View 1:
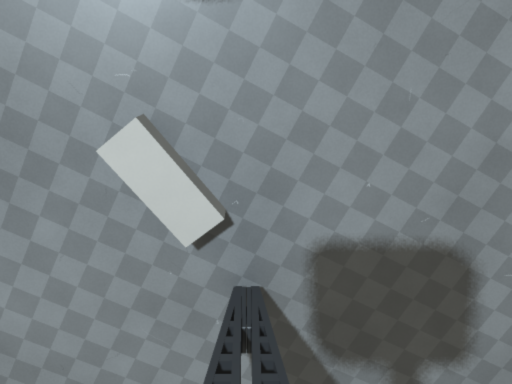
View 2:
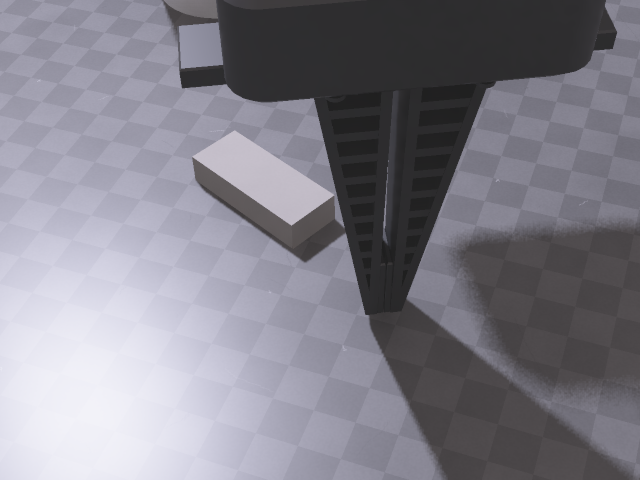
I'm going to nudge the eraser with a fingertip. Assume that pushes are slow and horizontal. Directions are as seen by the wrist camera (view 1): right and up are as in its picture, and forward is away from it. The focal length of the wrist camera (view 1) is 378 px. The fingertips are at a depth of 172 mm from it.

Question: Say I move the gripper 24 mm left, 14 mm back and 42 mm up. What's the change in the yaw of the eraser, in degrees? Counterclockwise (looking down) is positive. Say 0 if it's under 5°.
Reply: 0

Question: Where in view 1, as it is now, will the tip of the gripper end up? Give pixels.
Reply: (187, 208)

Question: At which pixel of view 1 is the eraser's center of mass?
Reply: (165, 182)
